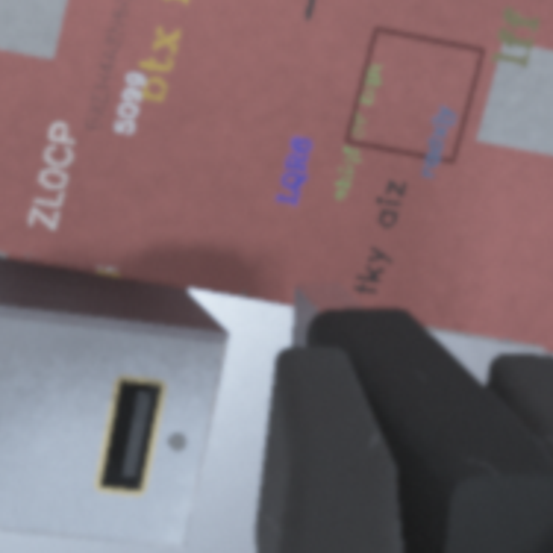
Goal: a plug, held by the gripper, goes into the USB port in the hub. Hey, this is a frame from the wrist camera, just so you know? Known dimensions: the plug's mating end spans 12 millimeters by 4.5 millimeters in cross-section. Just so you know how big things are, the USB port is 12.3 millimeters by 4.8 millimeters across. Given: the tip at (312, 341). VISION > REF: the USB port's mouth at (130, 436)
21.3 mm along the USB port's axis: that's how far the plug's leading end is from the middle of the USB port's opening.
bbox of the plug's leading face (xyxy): [284, 282, 341, 400]
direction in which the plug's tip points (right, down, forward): [-0.08, -0.25, 0.96]
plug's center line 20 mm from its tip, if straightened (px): (394, 416)
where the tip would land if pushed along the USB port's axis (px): (242, 277)

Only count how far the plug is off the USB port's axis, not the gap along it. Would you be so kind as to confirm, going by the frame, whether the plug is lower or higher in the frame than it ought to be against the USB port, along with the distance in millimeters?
Higher, 17.2 mm

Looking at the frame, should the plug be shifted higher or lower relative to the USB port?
Lower
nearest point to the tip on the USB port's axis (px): (187, 516)

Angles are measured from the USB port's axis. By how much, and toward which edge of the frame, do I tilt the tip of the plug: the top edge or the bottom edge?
3° toward the bottom edge

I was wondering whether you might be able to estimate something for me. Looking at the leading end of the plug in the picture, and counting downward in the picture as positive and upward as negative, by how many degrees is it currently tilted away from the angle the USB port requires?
-3°
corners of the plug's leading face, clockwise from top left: (294, 282), (341, 282), (330, 400), (284, 400)

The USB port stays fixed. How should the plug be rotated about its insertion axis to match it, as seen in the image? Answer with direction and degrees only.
clockwise 8 degrees

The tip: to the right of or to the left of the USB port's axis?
right

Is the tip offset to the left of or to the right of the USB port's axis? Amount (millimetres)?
right, 11.6 mm
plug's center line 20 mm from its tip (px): (385, 426)
